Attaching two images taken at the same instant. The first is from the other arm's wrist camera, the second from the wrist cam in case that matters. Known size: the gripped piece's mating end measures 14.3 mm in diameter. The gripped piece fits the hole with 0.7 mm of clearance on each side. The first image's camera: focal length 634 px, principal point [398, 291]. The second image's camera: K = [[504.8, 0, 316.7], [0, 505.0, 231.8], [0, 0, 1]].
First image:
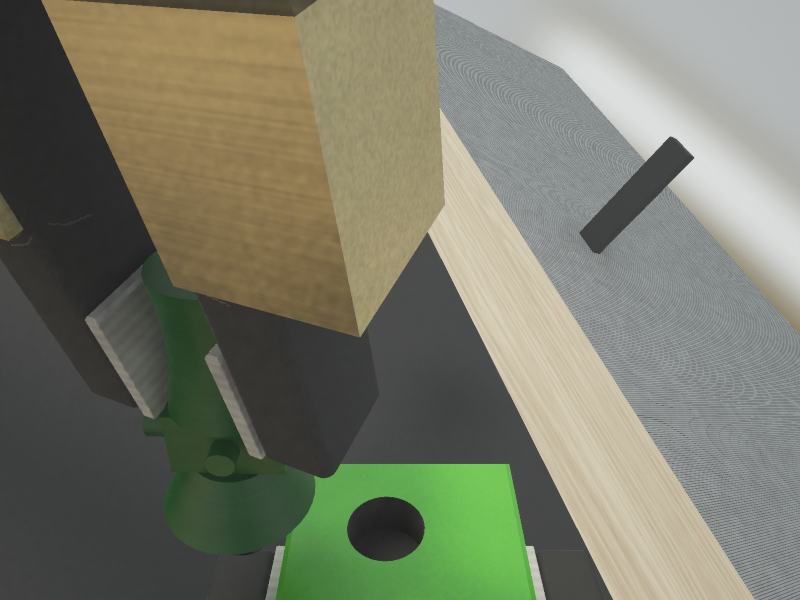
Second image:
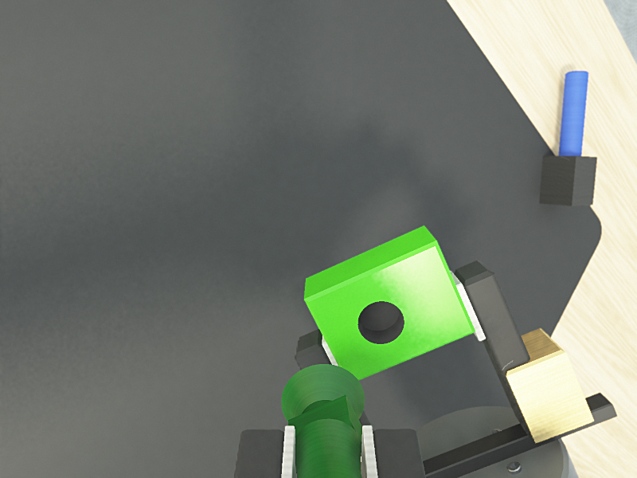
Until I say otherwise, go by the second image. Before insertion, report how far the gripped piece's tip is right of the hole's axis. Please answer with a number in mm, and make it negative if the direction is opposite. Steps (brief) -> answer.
Tip at [321, 383], hole at [381, 322]
Gap along the axis ≈ 8.7 mm
Pushed straight in, it lands at [321, 370]
Its miss has a component of 64.4 px left
Scale that way ≈ 2.93 px/mm
Offset = 64.4 / 2.93 = 22.0 mm
=> -22.0
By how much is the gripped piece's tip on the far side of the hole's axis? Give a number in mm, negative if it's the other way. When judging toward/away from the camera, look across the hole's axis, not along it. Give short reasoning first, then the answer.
The second image: tip at [321, 383], hole at [381, 322]
The first image: tip at [246, 529], hole at [385, 527]
Let g be the gap along the axis, d the offset away from the second image's camera, and s the offset to the right in the second image
s ≈ -22.0 mm
In the second image it looks 14.4 mm out along the axis: 0.43 g + 0.89 d + 0.13 s = 14.4
In the first image it looks 0.3 mm out along the axis: 0.63 g - 0.73 d - 0.27 s = 0.3
Solving: g = 8.7 mm, d = 15.2 mm
=> 15.2
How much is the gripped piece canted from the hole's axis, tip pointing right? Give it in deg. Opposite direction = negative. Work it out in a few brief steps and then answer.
Tip at [321, 383]
30 mm back along its center line: [326, 443]
If it were straight, that would be at [321, 443]
The difference has a component of 4.9 px right
At about 3.67 px/mm, that's 4.9 / 3.67 = 1.3 mm
Its tail end leans asin(1.3 / 30) = 2° that way, so its tip points left
=> -2
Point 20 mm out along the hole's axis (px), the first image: [384, 455]
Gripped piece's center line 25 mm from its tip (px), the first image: [233, 429]
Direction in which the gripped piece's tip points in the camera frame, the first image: [-0.04, 0.85, 0.53]
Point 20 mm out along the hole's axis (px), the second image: [388, 351]
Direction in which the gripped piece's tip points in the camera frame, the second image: [-0.04, -0.25, 0.97]
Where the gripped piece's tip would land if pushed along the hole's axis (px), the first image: [252, 559]
